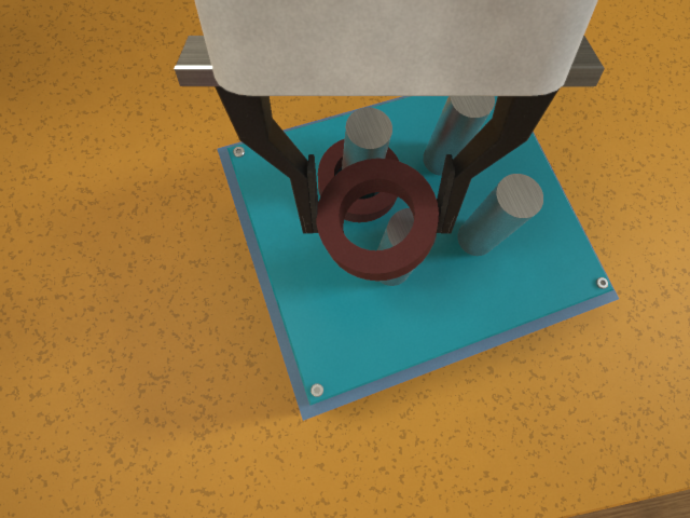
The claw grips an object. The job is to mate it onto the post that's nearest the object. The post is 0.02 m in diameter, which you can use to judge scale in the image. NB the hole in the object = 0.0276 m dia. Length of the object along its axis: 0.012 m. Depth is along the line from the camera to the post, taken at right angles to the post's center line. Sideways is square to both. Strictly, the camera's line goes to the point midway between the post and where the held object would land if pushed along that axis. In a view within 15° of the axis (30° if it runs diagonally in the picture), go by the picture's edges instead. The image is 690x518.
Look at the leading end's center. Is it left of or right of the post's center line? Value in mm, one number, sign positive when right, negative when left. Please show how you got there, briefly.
Leading end at (378, 225), post at (412, 231)
Gap along the axis ≈ 5.0 mm
Pushed straight on, it lands at (377, 229)
Its miss has a component of 32.4 px left
Scale that way ≈ 2.52 px/mm
Offset = 32.4 / 2.52 = 12.9 mm
=> -12.9
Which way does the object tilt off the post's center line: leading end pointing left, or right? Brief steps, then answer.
Leading end at (378, 225)
10 mm back along its center line: (376, 216)
If it were straight, that would be at (381, 215)
The difference has a component of 4.4 px left
At about 2.73 px/mm, that's 4.4 / 2.73 = 1.6 mm
Its upper end leans asin(1.6 / 10) = 9° that way, so its leading end points right
=> Right
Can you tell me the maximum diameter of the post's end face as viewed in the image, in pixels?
50 px
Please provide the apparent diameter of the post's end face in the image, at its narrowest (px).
46 px
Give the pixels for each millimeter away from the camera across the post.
2.3
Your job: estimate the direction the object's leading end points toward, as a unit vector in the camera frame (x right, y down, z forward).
[0.12, 0.27, 0.96]
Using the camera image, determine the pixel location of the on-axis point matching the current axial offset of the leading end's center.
(414, 227)
